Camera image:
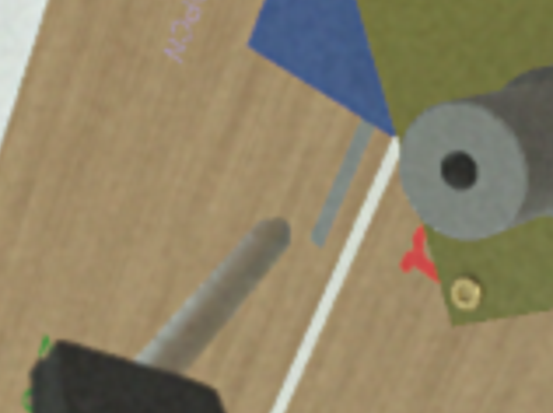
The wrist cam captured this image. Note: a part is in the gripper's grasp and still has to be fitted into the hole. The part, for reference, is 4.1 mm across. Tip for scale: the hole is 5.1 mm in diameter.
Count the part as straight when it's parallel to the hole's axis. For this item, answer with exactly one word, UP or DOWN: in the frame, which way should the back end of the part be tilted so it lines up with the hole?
UP
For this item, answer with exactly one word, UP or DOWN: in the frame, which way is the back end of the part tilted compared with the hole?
DOWN
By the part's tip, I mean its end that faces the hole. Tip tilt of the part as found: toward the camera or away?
As found, the tip is tilted 5.5° away from the camera.
